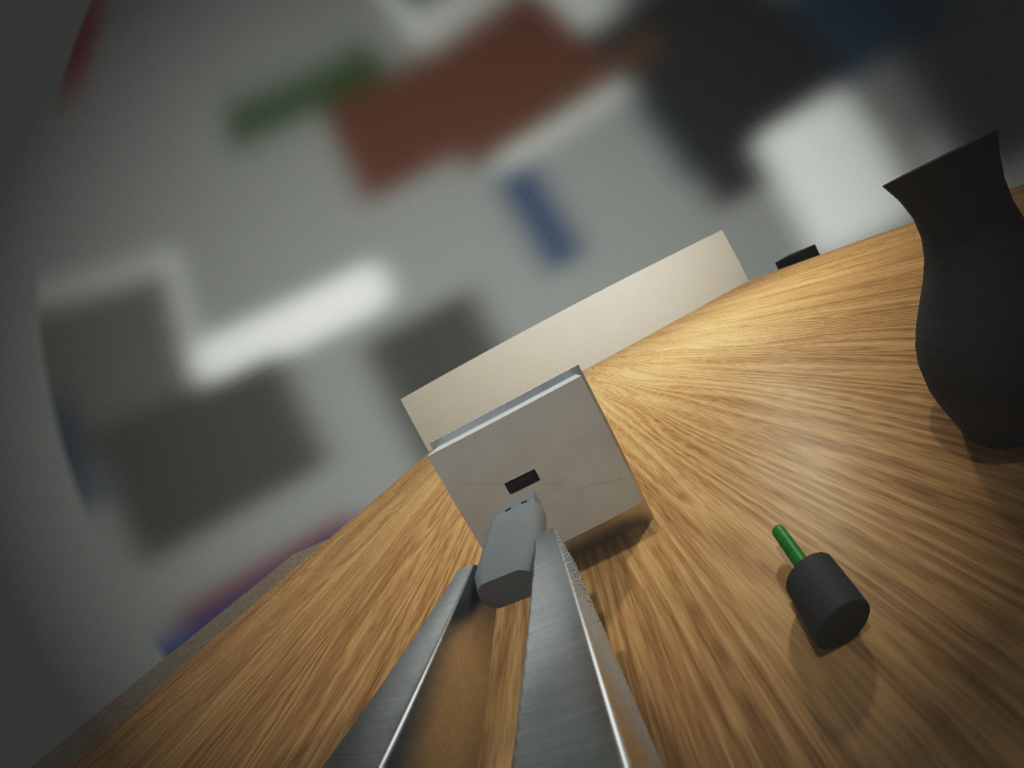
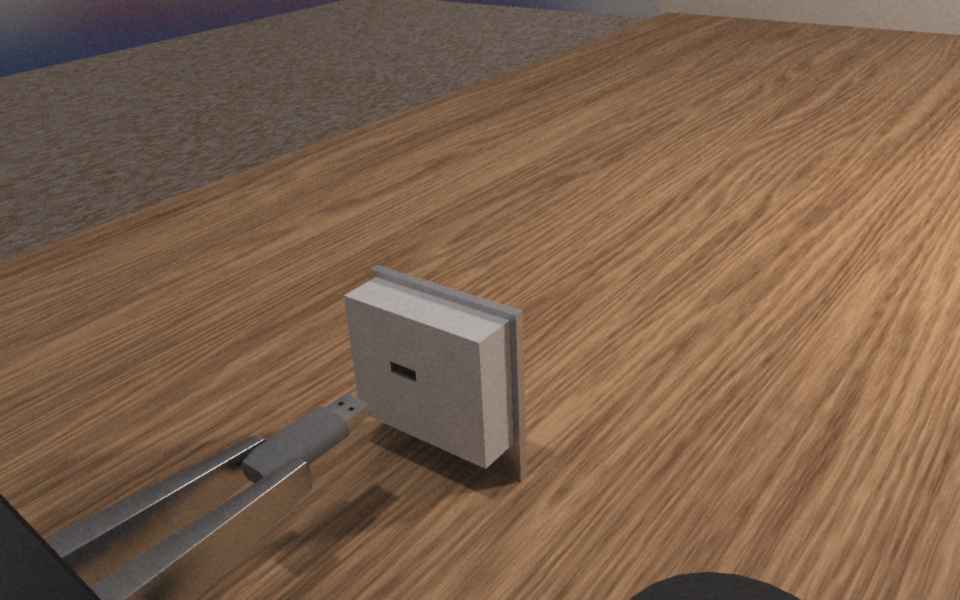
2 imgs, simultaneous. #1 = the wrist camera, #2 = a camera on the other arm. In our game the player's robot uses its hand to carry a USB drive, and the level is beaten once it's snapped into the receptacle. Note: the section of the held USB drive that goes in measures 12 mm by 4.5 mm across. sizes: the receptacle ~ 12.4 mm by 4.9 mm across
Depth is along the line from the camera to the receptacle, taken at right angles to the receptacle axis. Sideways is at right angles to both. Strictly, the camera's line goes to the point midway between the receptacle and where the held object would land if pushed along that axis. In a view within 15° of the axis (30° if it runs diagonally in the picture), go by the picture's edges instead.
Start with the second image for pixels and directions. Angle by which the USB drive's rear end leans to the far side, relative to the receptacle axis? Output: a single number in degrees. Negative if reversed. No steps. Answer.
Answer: 2.9
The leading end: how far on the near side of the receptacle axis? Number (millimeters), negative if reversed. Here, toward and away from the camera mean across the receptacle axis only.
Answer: -0.1
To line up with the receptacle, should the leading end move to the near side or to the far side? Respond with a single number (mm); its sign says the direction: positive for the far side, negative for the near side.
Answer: -0.1
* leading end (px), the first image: (520, 504)
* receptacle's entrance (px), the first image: (522, 482)
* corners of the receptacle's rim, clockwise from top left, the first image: (504, 483), (534, 468), (540, 480), (510, 495)
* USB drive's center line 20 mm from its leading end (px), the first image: (516, 534)
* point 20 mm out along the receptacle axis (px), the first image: (520, 500)
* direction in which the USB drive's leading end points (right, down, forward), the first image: [0.08, -0.10, 0.99]
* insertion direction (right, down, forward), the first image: [0.05, -0.05, 1.00]
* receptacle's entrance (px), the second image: (403, 371)
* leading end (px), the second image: (359, 403)
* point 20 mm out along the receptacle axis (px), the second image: (365, 398)
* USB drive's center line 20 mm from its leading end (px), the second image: (315, 433)
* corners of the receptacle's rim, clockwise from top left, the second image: (389, 361), (415, 371), (416, 382), (391, 372)
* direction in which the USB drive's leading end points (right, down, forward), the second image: [0.63, -0.42, 0.65]
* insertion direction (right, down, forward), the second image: [0.60, -0.41, 0.69]
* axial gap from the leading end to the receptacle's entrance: 23.3 mm
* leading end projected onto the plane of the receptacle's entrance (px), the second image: (403, 372)
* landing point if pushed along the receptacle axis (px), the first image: (522, 482)
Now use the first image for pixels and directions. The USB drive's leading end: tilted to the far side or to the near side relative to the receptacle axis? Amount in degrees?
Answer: 2.6° to the near side
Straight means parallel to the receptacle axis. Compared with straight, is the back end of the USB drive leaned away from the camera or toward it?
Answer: Away from the camera
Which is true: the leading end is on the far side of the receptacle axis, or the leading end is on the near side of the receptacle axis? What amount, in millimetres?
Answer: 0.2 mm to the far side
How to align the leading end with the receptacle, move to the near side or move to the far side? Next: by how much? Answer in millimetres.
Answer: 0.2 mm to the near side
